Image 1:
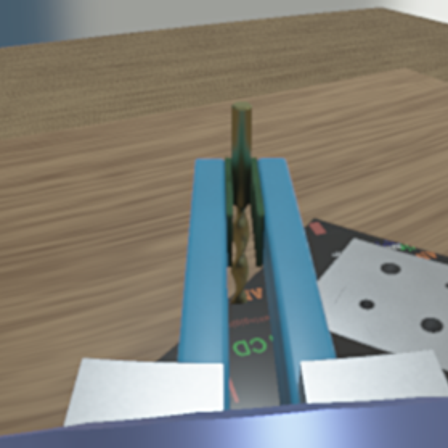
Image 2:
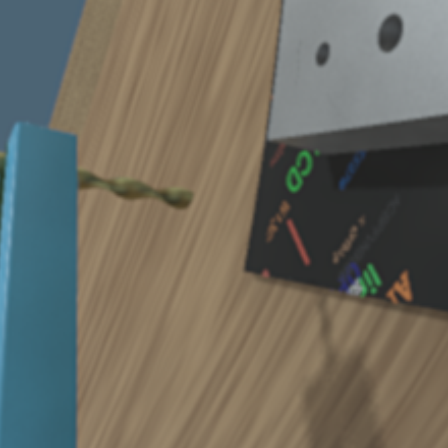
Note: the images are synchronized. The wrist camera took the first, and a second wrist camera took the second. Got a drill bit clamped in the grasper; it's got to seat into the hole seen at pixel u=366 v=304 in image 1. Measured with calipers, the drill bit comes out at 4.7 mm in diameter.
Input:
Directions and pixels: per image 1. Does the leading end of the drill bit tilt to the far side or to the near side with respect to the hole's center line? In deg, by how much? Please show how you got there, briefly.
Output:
Leading end at [238, 302]
50 mm back along its center line: [241, 128]
If it were straight, that would be at [242, 127]
The difference has a component of 0.5 px to the near side
At about 1.84 px/mm, that's 0.5 / 1.84 = 0.3 mm
Its rear end leans asin(0.3 / 50) = 0° that way
Answer: 0°

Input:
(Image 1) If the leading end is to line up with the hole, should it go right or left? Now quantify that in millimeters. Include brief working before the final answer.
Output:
Leading end at [238, 302], hole at [366, 304]
Gap along the axis ≈ 12.8 mm
Pushed straight in, it lands at [238, 336]
Its miss has a component of 124.6 px left
Scale that way ≈ 3.48 px/mm
Offset = 124.6 / 3.48 = 35.8 mm
Answer: 35.8 mm right

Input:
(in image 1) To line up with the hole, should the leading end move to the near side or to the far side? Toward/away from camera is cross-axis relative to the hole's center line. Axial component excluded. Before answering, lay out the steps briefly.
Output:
Image 1: leading end at [238, 302], hole at [366, 304]
Image 2: leading end at [189, 200], hole at [322, 54]
Let g be the gap along the axis, d the offset away from image 1's camera, and s the offset to the right in image 1
s ≈ -35.8 mm
In image 1 it looks -5.2 mm out along the axis: 0.77 g + 0.63 d + 0.09 s = -5.2
In image 2 it looks 38.3 mm across the axis (down is positive): -0.72 d - 0.69 s = 38.3
Solving: g = 12.9 mm, d = -18.9 mm
Answer: Far side
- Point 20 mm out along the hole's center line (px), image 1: [376, 250]
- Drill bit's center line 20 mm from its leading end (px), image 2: [103, 184]
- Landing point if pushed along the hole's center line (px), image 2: [240, 210]
